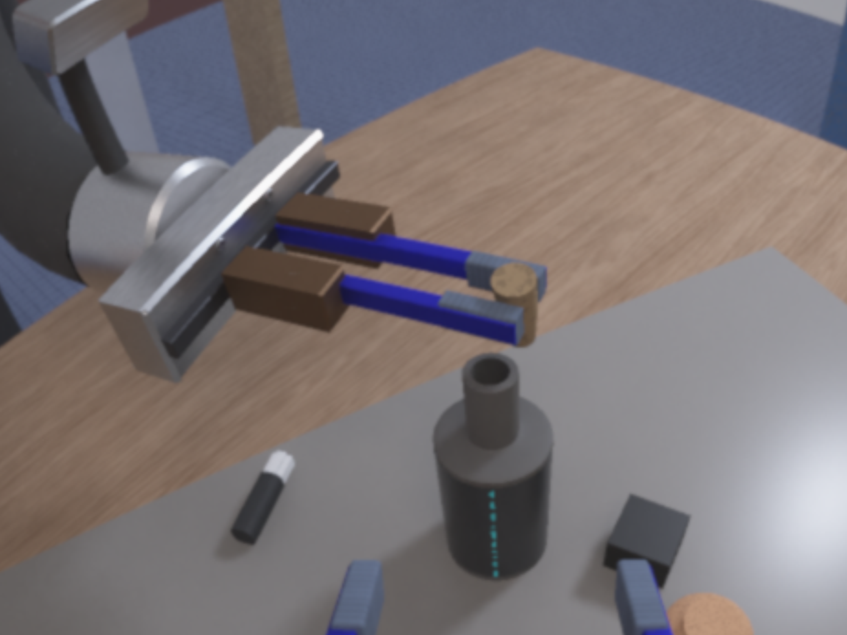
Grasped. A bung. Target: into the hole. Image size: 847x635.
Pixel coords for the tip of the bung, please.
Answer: (521, 335)
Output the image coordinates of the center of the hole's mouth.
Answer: (490, 371)
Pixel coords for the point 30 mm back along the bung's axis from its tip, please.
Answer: (514, 284)
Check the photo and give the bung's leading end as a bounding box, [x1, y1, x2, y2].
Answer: [506, 324, 536, 348]
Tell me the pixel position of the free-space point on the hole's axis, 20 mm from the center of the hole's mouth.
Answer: (488, 331)
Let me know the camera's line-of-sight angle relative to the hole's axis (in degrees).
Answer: 45.7°
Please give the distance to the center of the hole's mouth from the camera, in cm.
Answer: 28.1 cm
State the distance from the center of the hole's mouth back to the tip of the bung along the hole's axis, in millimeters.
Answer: 10 mm
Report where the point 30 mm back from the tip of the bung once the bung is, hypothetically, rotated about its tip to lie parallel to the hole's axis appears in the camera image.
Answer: (521, 272)
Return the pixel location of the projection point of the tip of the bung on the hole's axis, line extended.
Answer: (489, 352)
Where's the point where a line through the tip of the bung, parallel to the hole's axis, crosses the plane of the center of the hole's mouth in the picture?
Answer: (521, 354)
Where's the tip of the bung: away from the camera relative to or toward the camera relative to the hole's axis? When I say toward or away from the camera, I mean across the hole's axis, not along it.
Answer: Away
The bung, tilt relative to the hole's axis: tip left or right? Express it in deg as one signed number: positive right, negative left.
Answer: 4.7
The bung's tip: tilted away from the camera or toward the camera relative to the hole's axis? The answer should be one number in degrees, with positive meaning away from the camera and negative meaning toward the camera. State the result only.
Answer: 11.4
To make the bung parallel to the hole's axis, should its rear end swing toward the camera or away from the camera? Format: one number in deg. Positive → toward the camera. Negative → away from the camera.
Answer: -11.4
